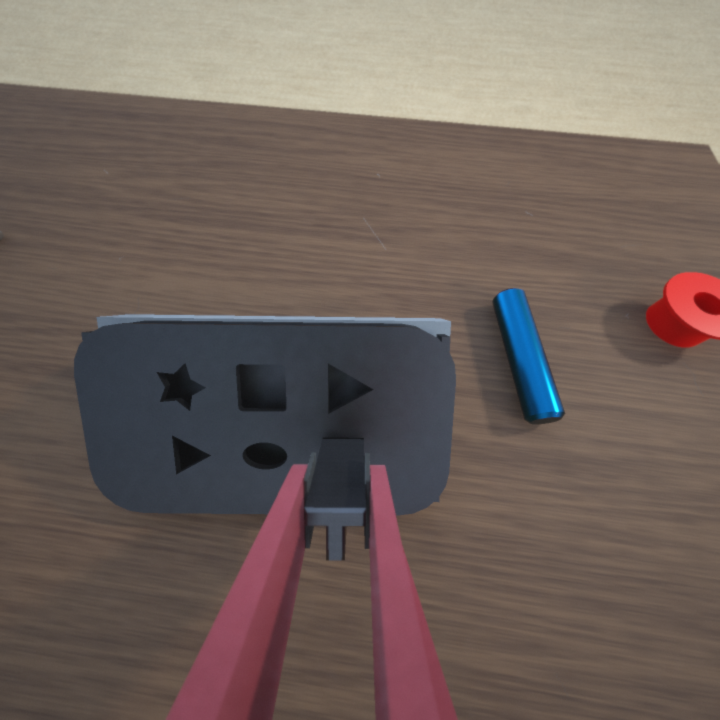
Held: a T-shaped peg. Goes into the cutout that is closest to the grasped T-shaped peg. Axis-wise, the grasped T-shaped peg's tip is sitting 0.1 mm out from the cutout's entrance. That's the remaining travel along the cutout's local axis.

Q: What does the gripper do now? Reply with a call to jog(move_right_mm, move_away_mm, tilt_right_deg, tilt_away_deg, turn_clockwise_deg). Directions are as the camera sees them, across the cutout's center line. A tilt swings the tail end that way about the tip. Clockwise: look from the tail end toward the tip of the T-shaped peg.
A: jog(0.0, 0.0, 0, 0, 0)
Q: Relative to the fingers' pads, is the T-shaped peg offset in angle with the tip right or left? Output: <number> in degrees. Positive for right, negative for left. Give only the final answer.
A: 0
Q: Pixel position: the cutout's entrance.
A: (343, 456)
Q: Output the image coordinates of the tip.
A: (343, 457)
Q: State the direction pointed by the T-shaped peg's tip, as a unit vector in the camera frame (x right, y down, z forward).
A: [0.00, -0.20, 0.98]
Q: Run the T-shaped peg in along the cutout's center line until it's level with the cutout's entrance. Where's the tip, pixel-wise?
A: (343, 456)
